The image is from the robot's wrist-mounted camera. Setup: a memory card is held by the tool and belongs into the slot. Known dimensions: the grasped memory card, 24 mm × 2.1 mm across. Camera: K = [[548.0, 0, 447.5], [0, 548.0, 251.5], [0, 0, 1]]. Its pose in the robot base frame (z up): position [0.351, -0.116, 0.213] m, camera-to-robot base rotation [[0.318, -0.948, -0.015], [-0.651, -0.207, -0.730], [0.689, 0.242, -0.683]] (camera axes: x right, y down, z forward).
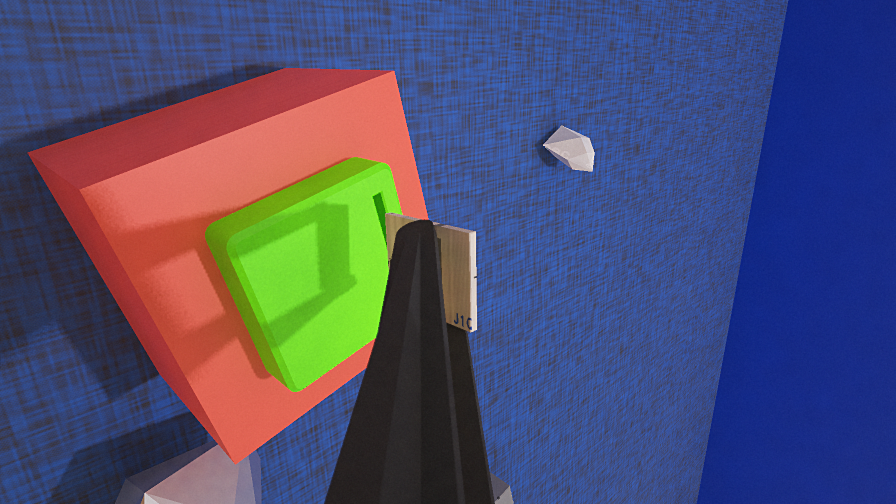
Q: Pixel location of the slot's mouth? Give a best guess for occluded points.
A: (387, 231)
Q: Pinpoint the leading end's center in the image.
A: (390, 256)
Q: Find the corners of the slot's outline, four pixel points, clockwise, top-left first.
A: (373, 196), (381, 192), (400, 263), (393, 268)
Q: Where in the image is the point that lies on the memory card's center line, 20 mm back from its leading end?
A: (439, 272)
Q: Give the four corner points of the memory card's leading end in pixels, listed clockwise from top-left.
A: (384, 213), (391, 212), (395, 296), (389, 298)
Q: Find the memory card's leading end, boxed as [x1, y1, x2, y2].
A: [384, 212, 395, 298]
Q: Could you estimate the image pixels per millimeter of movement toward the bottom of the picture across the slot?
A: 3.3
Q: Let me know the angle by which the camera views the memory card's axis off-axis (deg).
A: 39
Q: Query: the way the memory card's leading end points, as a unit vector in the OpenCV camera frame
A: [-0.67, -0.19, 0.72]
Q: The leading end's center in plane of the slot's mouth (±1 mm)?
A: No
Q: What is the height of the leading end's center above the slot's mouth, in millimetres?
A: 16
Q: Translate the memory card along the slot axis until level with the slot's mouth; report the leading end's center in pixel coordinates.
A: (357, 242)
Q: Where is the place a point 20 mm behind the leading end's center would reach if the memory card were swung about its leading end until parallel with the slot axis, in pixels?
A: (440, 276)
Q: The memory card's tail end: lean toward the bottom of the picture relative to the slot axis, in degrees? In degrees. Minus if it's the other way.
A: -3
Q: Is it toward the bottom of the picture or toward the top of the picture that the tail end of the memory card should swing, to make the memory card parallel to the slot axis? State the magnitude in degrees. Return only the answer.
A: 3° down
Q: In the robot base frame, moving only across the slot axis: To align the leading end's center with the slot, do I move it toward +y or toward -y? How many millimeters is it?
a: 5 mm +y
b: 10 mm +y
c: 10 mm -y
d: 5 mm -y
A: c
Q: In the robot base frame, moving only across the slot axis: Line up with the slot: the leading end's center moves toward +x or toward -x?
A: +x
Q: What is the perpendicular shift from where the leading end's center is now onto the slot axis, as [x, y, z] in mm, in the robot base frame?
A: [5.8, -9.7, 0.0]
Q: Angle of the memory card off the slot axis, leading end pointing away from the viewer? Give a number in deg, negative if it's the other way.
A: 3
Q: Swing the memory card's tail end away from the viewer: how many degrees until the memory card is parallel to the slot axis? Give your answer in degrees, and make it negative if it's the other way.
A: 3
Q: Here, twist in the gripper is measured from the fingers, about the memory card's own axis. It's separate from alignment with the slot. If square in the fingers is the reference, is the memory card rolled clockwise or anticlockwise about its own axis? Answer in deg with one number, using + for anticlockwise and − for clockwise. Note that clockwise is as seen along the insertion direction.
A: -21
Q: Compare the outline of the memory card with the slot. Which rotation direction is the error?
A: Clockwise
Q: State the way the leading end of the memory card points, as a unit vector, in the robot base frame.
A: [-0.05, -0.04, -1.00]
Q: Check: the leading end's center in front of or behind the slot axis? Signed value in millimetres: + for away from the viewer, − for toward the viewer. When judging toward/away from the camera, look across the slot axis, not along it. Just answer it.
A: -9
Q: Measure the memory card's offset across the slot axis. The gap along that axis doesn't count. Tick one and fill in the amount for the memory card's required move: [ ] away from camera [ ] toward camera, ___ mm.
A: Away from camera, 9 mm
